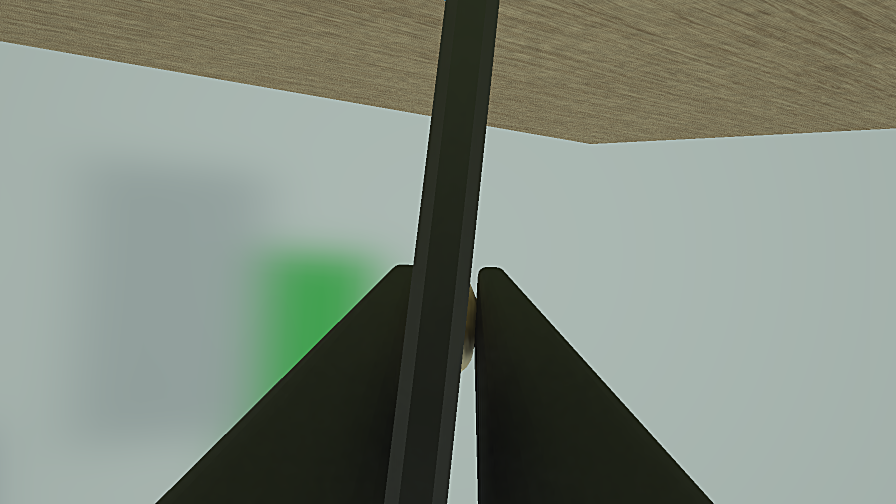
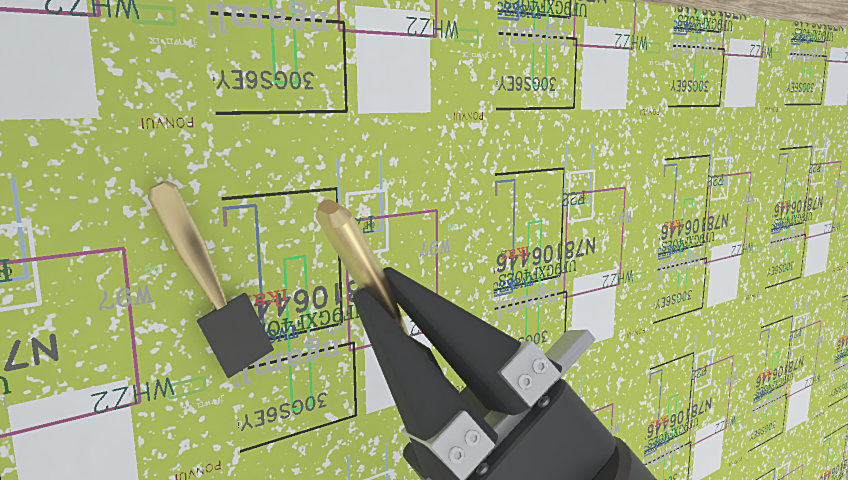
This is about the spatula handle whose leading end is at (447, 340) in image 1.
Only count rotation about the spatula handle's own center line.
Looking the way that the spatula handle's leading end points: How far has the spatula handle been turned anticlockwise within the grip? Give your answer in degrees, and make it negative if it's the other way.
-5
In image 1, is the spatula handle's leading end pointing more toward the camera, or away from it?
Away
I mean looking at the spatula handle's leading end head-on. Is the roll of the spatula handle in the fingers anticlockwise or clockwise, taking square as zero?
Anticlockwise
